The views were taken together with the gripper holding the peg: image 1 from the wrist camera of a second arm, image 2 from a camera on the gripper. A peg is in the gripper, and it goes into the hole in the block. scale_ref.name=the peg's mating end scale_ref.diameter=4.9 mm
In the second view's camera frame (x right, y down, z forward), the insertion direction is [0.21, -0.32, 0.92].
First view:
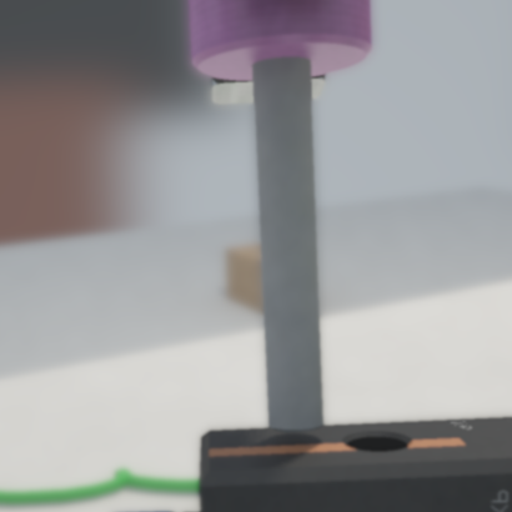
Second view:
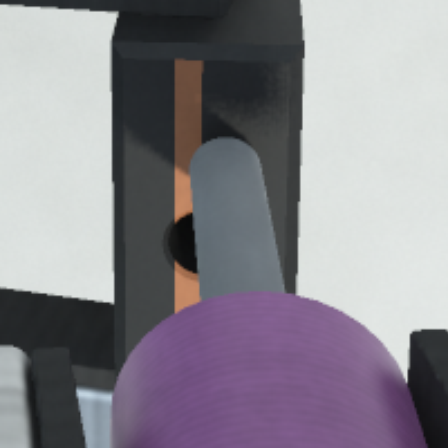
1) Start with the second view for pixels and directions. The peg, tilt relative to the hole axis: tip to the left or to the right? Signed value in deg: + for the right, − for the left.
-4

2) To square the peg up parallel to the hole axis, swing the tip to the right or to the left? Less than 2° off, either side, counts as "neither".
right

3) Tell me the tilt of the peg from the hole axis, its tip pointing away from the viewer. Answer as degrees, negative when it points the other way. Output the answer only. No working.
0

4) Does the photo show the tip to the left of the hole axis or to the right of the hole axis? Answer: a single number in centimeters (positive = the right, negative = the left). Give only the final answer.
0.11

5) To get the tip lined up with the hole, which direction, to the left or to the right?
left

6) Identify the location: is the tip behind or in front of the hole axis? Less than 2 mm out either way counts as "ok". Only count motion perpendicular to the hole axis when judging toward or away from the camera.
in front

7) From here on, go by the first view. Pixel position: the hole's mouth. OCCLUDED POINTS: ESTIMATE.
(377, 441)

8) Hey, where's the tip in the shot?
(296, 426)

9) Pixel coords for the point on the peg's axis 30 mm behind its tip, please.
(281, 73)

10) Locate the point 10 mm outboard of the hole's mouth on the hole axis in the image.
(375, 325)

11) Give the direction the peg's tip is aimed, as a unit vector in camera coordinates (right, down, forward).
[0.05, 0.99, 0.09]

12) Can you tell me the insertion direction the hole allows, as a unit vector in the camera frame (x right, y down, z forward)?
[0.05, 0.99, 0.16]

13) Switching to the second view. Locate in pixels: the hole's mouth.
(204, 245)

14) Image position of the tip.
(224, 168)

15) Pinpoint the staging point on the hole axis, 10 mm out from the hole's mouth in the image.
(199, 314)

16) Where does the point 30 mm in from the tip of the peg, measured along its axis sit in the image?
(257, 408)

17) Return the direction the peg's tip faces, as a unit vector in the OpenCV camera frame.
[0.14, -0.32, 0.94]

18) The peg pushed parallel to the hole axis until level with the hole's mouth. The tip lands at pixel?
(225, 161)

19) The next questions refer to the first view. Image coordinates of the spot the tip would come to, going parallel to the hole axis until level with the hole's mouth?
(296, 439)
